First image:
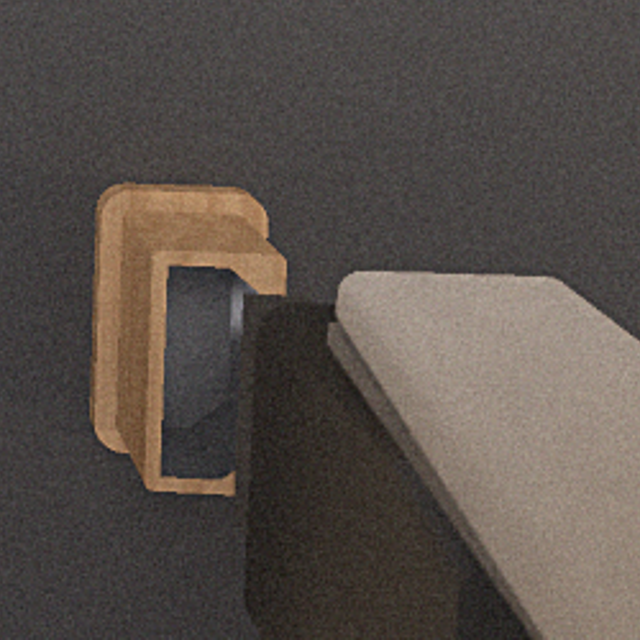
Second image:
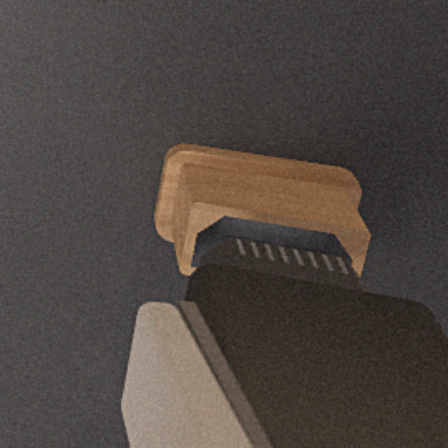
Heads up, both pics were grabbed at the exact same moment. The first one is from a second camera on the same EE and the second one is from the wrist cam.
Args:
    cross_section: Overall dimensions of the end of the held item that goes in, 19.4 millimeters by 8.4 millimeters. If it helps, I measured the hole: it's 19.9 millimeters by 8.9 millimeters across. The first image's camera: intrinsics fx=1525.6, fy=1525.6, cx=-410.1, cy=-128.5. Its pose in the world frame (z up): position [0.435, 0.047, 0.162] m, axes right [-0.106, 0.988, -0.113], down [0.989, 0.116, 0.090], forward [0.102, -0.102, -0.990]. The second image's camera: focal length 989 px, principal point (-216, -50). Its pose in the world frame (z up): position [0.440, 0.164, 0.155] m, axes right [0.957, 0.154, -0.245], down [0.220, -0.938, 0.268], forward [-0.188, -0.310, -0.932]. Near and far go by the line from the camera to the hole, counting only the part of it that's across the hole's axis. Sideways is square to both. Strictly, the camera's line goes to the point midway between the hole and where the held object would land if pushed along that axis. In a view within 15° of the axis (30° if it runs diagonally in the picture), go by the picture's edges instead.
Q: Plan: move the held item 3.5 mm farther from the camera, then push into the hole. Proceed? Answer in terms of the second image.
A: Yes. It's already straight, so go ahead.
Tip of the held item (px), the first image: (289, 407)
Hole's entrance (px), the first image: (214, 374)
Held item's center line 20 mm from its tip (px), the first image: (386, 531)
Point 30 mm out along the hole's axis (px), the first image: (338, 549)
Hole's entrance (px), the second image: (272, 252)
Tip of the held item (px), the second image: (280, 274)
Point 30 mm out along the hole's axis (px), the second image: (331, 404)
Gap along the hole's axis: 10.4 mm
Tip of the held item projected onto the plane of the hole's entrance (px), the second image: (263, 231)
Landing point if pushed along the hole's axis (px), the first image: (250, 357)
